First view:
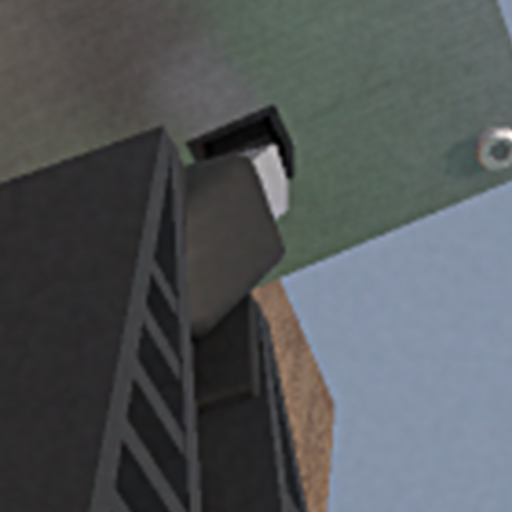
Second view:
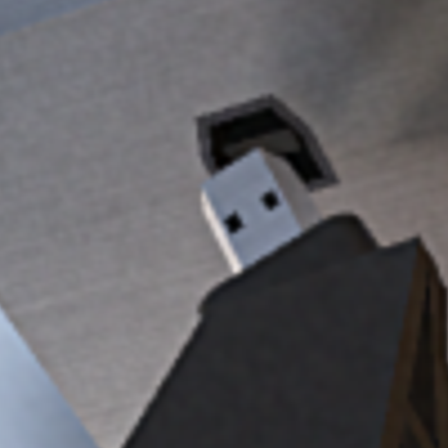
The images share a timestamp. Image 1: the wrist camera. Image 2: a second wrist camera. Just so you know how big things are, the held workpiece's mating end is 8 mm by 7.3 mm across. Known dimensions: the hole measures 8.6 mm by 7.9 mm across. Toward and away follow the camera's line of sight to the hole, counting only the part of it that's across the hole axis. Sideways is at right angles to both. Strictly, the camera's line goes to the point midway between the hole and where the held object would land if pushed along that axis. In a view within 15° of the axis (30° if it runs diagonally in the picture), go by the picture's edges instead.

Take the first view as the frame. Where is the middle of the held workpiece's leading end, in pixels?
[254, 183]

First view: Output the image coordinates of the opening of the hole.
[246, 157]

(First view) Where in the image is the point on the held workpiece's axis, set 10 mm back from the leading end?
[216, 213]

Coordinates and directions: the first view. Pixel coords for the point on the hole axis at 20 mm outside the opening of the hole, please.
[275, 259]

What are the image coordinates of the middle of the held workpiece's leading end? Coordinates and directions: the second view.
[247, 188]

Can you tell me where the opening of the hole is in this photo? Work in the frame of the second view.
[260, 153]

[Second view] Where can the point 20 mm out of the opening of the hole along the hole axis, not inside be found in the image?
[207, 295]

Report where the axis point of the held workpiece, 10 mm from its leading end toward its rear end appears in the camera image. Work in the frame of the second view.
[290, 271]

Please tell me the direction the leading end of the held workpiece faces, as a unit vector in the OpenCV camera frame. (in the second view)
[-0.43, -0.75, 0.51]

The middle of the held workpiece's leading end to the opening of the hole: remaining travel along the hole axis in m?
0.0053 m

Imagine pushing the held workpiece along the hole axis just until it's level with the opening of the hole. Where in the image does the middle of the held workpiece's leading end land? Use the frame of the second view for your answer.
[260, 153]

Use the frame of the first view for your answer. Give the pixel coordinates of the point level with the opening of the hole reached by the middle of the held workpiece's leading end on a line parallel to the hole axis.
[246, 157]

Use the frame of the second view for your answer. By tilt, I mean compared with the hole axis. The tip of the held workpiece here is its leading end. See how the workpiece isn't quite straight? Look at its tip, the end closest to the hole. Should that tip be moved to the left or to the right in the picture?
Right
